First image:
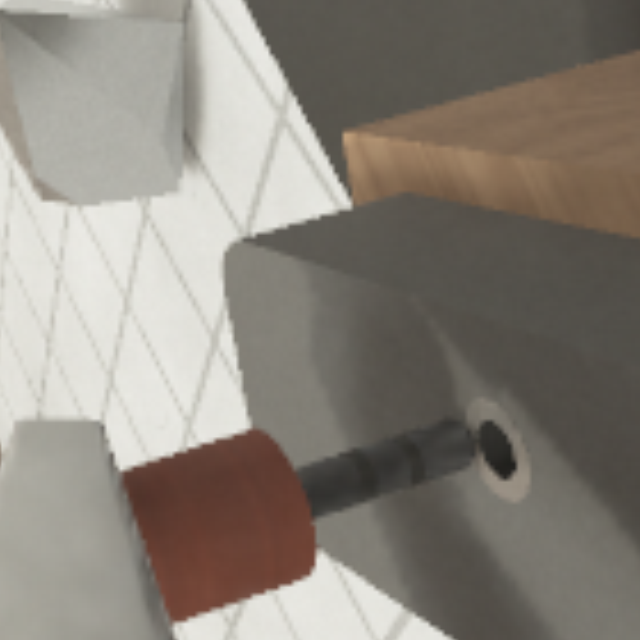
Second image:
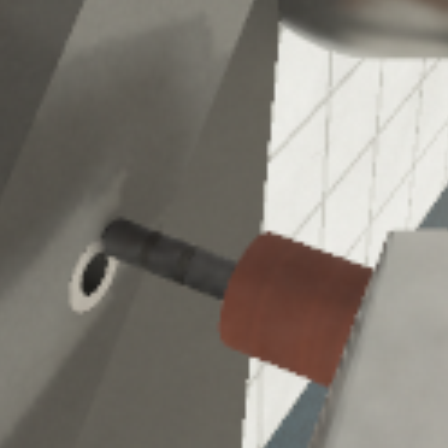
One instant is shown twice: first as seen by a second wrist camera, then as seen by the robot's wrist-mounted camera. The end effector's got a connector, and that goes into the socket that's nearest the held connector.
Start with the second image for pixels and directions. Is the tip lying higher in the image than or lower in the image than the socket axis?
higher
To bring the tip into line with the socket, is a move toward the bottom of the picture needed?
yes
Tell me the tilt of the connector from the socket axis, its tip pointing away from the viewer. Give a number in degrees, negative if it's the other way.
0
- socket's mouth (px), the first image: (497, 449)
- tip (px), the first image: (464, 440)
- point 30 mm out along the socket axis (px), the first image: (66, 595)
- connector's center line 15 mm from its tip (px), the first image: (263, 508)
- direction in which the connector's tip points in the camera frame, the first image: [0.94, -0.26, 0.24]
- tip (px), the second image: (109, 234)
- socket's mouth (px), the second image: (93, 273)
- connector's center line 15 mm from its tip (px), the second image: (261, 293)
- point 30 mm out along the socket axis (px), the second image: (412, 401)
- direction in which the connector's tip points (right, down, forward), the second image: [-0.90, -0.28, 0.33]
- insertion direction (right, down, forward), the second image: [-0.90, -0.28, 0.33]
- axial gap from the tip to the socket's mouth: 0.2 mm
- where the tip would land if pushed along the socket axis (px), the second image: (108, 234)
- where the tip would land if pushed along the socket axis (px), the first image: (466, 440)
